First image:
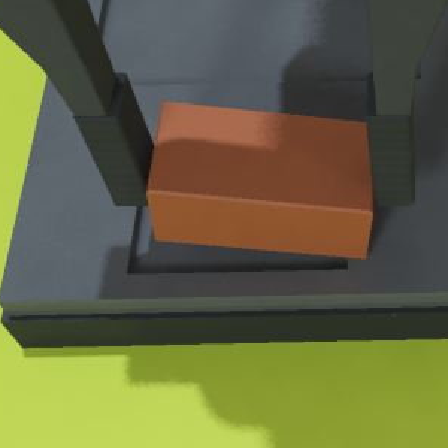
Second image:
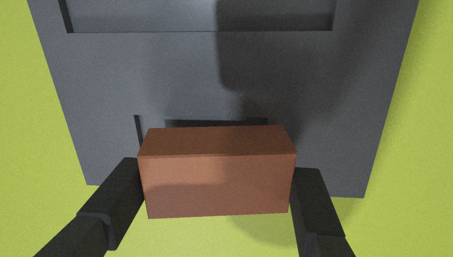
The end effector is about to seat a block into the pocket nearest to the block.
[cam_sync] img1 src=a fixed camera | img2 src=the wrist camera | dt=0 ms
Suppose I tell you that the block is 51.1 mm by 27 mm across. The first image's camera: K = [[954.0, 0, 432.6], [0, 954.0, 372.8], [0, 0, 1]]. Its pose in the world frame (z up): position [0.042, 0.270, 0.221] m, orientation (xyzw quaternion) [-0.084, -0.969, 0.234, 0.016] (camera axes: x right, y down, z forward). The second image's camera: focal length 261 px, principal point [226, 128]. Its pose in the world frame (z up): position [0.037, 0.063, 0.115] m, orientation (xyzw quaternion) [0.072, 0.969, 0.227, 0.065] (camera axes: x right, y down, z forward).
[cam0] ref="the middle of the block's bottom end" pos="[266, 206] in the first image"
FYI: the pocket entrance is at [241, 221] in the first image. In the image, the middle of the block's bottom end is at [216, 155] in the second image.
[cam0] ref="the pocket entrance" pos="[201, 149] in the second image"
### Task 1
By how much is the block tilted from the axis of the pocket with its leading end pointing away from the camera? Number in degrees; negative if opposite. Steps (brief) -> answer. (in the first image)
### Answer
Leading end at [266, 206]
20 mm back along its center line: [266, 155]
If it were straight, that would be at [252, 154]
The difference has a component of 4.0 px nearer to the camera
At about 3.34 px/mm, that's 4.0 / 3.34 = 1.2 mm
Its back end leans asin(1.2 / 20) = 3° that way, so its leading end points further from the camera
Answer: 3
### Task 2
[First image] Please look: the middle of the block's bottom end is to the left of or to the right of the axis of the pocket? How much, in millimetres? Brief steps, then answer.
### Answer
Leading end at [266, 206], pocket at [241, 221]
Gap along the axis ≈ 5.2 mm
Pushed straight in, it lands at [270, 218]
Its miss has a component of 28.0 px to the right
Scale that way ≈ 3.93 px/mm
Offset = 28.0 / 3.93 = 7.1 mm
Answer: Right, 7.1 mm
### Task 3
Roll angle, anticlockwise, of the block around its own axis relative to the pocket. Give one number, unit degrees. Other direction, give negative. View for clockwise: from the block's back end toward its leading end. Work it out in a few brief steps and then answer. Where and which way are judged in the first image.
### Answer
Across its leading end, its midline runs from [165, 197] to [365, 215]
Matched to the pocket, that would run from [165, 199] to [365, 213]
So it's rolled about 1° clockwise
Answer: -1
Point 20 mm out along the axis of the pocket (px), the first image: [225, 171]
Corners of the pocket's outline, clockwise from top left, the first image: [141, 175], [349, 171], [347, 269], [126, 274]
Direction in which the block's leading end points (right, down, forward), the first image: [-0.15, 0.44, 0.89]
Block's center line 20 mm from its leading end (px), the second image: [218, 187]
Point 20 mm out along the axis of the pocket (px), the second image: [191, 177]
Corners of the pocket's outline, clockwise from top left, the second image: [133, 114], [268, 117], [264, 181], [145, 175]
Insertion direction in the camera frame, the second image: [0.09, -0.45, 0.89]
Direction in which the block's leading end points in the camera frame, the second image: [-0.06, -0.46, 0.88]
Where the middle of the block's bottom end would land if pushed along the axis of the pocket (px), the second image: [218, 148]
